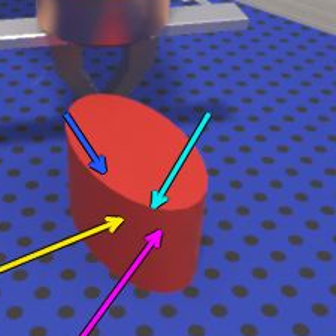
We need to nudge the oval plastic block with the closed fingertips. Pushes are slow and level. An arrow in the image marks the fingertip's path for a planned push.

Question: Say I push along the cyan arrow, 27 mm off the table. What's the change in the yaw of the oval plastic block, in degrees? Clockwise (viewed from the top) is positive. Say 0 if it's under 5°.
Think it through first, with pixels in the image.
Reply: The push goes from [208, 114] to [154, 205].
In the image, it goes mostly down.
The center of mass is at [131, 186]. Projected to the push's height, it's at [131, 176].
The push's line passes right of the center of mass.
Pushing down, right of the center of mass, turns it clockwise.
Answer: 37
